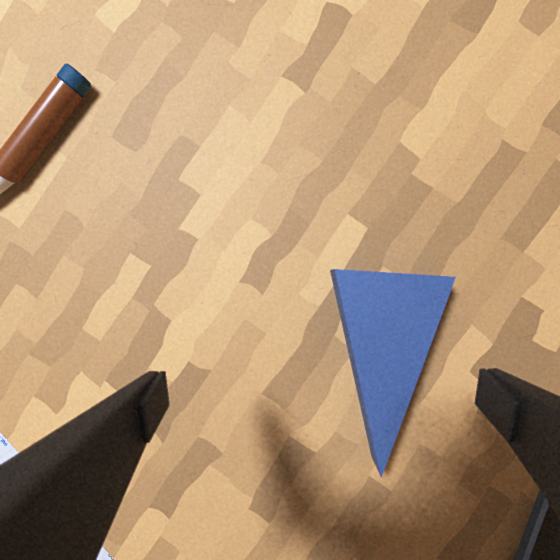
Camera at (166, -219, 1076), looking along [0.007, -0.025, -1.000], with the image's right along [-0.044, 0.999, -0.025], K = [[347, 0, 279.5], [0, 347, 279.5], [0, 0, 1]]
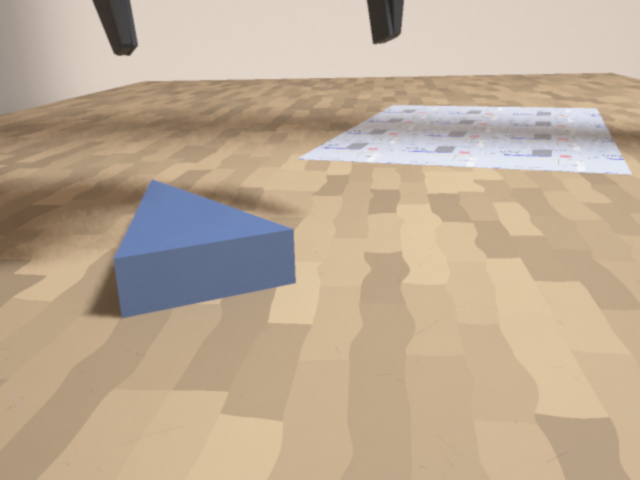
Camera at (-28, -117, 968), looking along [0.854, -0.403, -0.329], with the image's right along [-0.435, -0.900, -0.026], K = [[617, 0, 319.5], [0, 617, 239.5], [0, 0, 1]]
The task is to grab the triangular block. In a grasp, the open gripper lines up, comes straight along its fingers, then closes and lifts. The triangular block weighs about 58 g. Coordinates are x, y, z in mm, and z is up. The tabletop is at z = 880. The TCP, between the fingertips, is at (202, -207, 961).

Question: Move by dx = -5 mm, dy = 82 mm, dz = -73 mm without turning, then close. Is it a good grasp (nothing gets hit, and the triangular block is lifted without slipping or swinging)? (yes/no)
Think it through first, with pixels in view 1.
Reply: Open fingertips: (366, 343) and (558, 342)
Their height above the table: 8 mm
Way in: a finger hits the triangular block at (369, 368).
Answer: no
